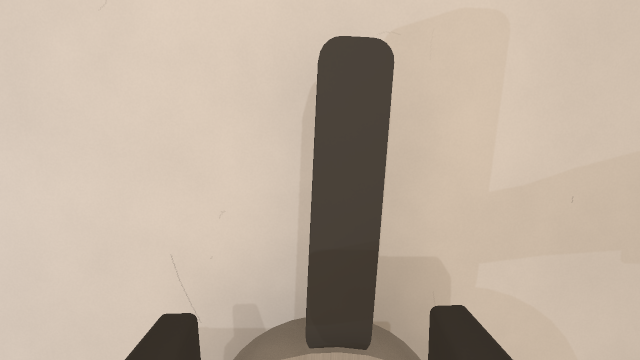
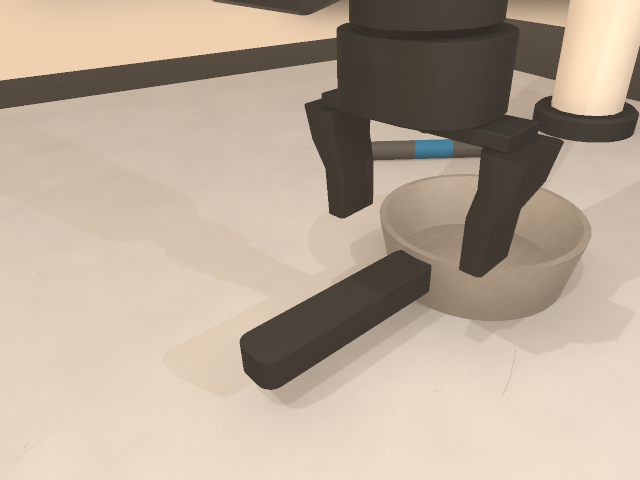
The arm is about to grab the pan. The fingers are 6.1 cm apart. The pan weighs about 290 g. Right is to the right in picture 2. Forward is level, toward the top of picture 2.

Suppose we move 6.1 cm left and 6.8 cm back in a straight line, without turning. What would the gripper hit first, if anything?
Nothing
